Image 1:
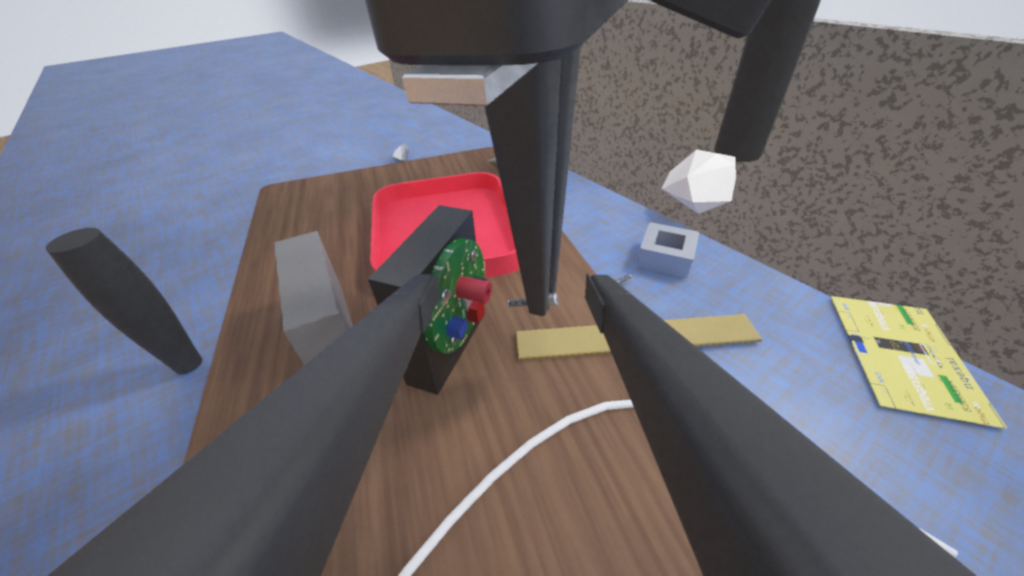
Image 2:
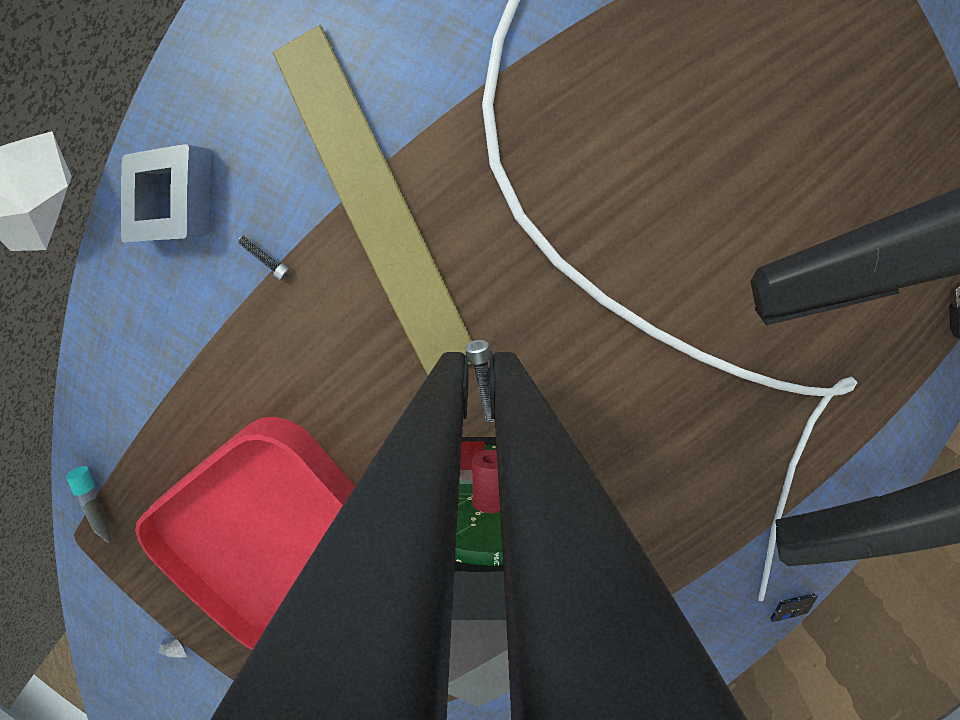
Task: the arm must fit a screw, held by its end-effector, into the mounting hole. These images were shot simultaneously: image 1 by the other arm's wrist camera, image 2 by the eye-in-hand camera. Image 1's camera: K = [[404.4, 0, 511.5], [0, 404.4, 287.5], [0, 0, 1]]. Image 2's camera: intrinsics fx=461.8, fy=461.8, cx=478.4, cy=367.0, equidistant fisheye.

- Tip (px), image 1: (509, 303)
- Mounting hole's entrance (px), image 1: (487, 293)
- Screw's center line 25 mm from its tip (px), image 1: (556, 299)
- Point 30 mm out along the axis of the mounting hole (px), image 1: (543, 305)
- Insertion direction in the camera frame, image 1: [-0.94, -0.21, 0.28]
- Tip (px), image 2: (492, 417)
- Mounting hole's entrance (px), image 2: (491, 459)
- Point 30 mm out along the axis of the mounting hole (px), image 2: (492, 362)
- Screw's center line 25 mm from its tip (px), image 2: (476, 345)
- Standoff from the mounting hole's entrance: 0.0116 m
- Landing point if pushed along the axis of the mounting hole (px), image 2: (491, 452)
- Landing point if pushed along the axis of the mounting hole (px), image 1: (488, 298)
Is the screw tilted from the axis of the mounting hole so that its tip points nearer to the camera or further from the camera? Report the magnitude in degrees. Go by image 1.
Further, 4°
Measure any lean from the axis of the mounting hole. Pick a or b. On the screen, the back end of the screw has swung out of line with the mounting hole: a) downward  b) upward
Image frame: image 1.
b
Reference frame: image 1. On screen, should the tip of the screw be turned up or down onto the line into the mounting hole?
up
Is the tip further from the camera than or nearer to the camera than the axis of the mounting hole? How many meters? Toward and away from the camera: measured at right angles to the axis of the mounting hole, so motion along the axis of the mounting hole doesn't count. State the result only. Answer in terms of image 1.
Further, 0.0028 m
